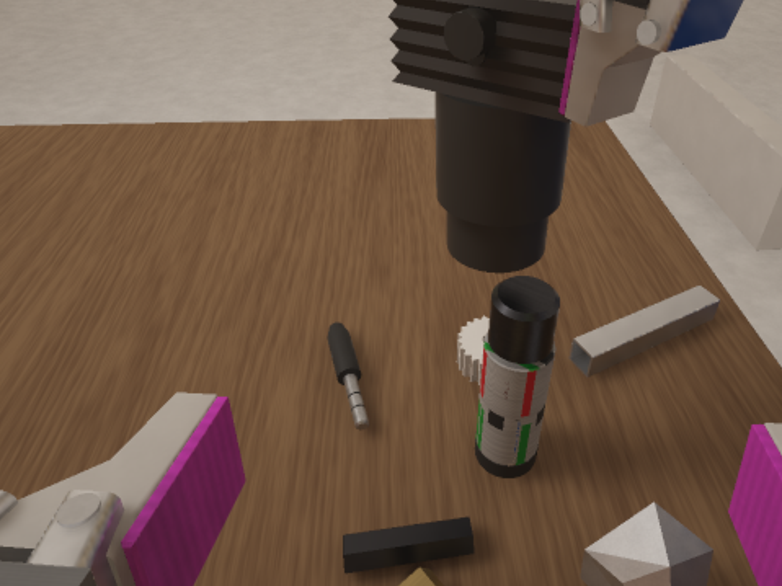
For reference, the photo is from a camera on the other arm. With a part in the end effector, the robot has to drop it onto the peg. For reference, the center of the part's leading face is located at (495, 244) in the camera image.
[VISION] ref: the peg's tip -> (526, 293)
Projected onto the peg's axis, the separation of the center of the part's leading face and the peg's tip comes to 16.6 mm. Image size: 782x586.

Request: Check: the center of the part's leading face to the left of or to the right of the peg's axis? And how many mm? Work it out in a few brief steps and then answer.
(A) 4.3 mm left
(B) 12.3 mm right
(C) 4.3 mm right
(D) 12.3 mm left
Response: Bottom at (495, 244), peg at (526, 293)
Gap along the axis ≈ 16.6 mm
Pushed straight on, it lands at (492, 281)
Its miss has a component of 35.0 px left
Scale that way ≈ 2.85 px/mm
Offset = 35.0 / 2.85 = 12.3 mm
Final answer: D
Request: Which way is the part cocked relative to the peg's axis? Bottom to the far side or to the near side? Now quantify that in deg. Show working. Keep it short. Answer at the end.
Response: If it were straight, the part would be seen about 54° from end-on
It's seen about 56° from end-on
Its tail end leans 56 - 54 = 2° to the far side, so its bottom points to the near side
Final answer: near side, 2°
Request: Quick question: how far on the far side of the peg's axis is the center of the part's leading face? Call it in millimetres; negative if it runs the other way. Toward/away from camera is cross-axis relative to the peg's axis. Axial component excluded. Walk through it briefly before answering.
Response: Bottom at (495, 244), peg at (526, 293)
Gap along the axis ≈ 16.6 mm
Pushed straight on, it lands at (492, 281)
Its miss has a component of 8.1 px to the far side
Scale that way ≈ 1.82 px/mm
Offset = 8.1 / 1.82 = 4.5 mm
Final answer: 4.5
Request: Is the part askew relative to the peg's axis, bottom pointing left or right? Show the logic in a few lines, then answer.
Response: Bottom at (495, 244)
50 mm back along its center line: (503, 102)
If it were straight, that would be at (507, 104)
The difference has a component of 4.8 px left
At about 3.44 px/mm, that's 4.8 / 3.44 = 1.4 mm
Its tail end leans asin(1.4 / 50) = 2° that way, so its bottom points right
Final answer: right
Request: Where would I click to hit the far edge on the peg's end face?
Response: (527, 275)
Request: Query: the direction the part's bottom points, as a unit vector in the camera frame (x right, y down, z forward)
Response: [0.00, 0.82, 0.57]
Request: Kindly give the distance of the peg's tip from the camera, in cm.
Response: 21.0 cm
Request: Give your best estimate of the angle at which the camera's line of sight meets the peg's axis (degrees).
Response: 50°
